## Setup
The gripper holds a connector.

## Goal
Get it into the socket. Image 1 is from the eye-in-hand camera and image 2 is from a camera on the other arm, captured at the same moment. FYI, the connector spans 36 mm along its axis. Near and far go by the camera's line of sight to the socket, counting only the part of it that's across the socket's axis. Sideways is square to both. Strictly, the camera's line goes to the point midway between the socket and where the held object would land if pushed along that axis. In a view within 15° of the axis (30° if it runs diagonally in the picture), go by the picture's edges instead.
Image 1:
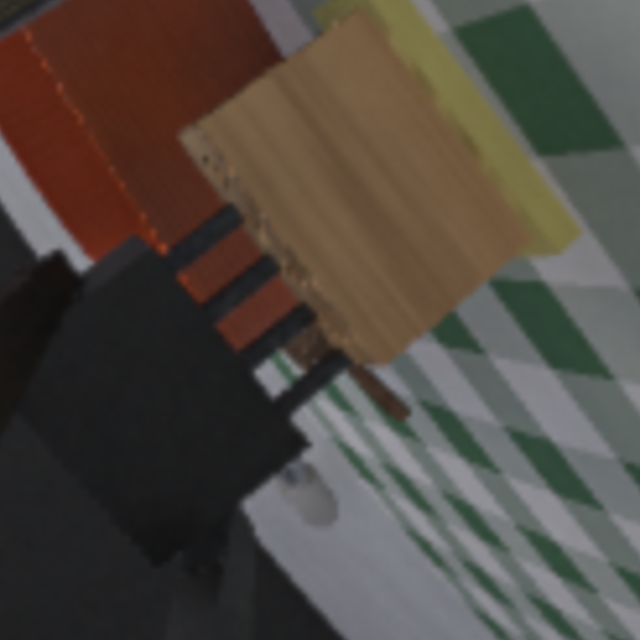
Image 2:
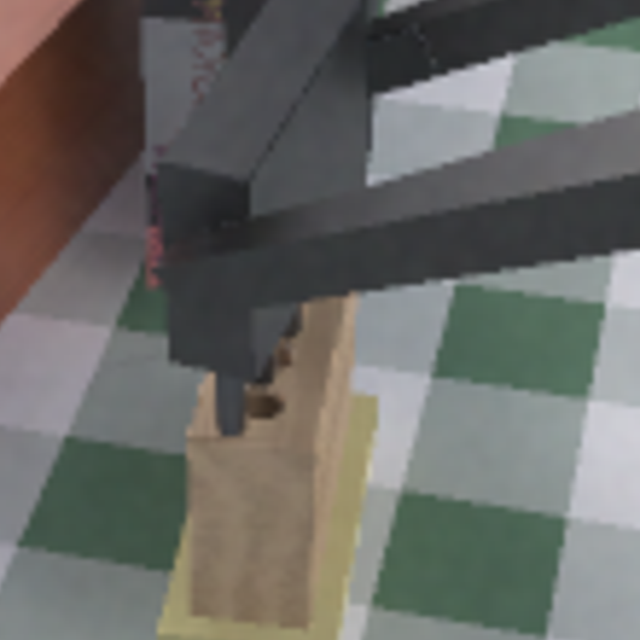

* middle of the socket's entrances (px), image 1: (274, 251)
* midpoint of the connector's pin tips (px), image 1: (292, 285)
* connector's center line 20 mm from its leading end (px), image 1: (165, 386)
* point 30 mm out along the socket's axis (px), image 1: (75, 393)
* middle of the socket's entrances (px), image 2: (278, 330)
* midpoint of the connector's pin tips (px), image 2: (273, 353)
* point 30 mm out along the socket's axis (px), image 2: (283, 93)
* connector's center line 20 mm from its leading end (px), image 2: (270, 202)
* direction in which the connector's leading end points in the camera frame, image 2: [0.04, 0.73, 0.68]
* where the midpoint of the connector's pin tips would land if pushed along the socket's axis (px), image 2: (273, 358)
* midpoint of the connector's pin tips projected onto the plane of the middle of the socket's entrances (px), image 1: (297, 281)

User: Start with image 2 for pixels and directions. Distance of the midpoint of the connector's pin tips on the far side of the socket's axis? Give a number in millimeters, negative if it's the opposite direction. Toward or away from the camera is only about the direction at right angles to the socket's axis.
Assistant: -4.8

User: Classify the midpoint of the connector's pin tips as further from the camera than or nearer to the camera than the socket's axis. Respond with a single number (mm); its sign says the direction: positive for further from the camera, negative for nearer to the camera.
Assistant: -4.8

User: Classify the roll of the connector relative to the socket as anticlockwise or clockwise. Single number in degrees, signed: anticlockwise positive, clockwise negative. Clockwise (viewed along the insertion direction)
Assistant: -12.0

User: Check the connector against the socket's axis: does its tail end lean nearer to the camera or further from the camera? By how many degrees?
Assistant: 2.2° nearer

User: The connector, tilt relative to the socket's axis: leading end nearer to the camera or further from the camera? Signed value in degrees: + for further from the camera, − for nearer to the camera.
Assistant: 2.2

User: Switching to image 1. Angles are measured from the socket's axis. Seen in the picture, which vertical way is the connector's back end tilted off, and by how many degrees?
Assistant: Down, 2.1°

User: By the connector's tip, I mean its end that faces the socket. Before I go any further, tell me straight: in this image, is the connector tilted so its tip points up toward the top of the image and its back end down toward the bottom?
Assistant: Yes
